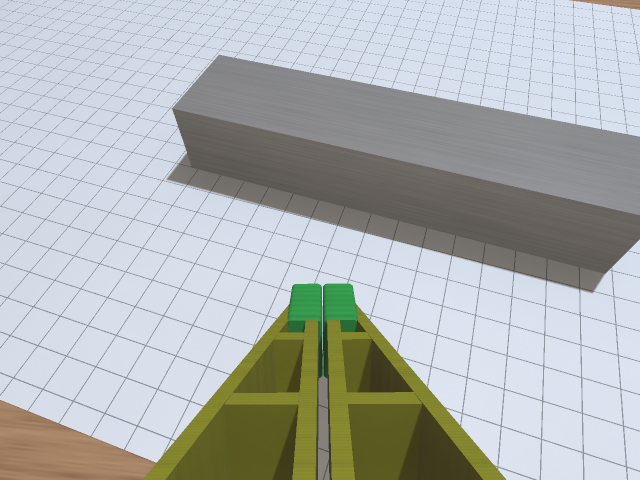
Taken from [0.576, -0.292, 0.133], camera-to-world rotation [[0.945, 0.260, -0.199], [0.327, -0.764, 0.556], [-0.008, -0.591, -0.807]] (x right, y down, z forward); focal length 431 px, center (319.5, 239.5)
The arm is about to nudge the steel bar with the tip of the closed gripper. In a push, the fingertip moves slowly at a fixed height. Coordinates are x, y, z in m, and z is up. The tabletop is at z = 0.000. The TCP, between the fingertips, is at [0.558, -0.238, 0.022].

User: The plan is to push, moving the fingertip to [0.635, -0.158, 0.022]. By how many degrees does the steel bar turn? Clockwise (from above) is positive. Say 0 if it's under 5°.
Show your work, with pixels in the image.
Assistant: The push goes from [322, 310] to [603, 179].
In the image, it goes mostly right.
The center of mass is at [394, 154]. Projected to the push's height, it's at [397, 142].
The push's line passes below the center of mass.
Pushing right, below the center of mass, turns it counterclockwise.
Answer: -15

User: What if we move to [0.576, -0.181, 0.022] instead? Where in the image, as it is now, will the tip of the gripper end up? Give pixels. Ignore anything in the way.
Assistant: [423, 185]

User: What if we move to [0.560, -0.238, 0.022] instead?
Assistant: [331, 312]

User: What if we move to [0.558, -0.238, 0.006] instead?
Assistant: [322, 333]
